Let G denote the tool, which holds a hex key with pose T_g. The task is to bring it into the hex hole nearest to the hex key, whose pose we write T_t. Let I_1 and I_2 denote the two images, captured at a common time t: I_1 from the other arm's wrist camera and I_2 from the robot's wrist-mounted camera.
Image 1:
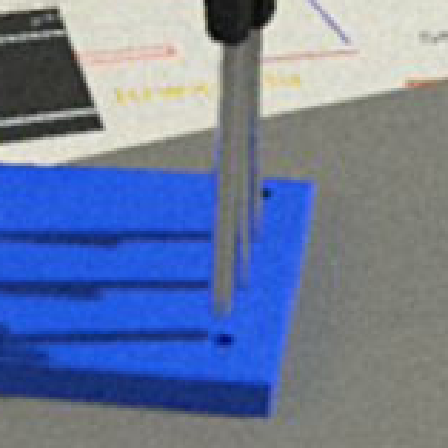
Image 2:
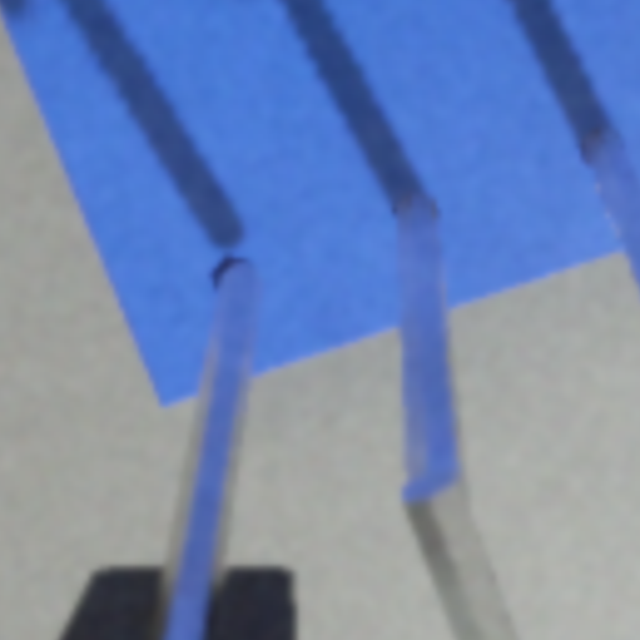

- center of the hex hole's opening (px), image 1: (222,339)
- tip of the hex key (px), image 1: (219,313)
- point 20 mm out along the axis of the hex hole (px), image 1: (222,236)
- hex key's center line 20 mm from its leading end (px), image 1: (224,209)
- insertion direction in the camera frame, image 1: [0.02, 0.77, 0.64]
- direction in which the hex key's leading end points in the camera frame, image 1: [-0.02, 0.75, 0.66]
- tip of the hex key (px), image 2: (242,280)
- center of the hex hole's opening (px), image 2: (233,277)
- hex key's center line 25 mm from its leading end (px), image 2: (222,400)
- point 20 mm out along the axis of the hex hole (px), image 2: (216,356)
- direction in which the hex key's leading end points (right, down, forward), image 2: [-0.01, -0.28, 0.96]
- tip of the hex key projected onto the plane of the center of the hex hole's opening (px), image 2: (245,265)
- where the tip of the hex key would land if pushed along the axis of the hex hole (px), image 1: (219,334)
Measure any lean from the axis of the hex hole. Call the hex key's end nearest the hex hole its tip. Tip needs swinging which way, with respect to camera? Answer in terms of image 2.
Away from the camera.
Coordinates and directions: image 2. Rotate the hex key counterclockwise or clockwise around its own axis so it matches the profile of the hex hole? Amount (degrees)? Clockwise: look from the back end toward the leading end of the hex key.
Hard to tell from this view: somewhere between 15° clockwise and 14° counterclockwise. I'd look again from closer, or from another side.
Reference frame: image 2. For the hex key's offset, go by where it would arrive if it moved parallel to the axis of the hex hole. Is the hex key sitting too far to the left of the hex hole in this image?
No
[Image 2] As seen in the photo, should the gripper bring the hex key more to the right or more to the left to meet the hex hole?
It should bring it more to the left.
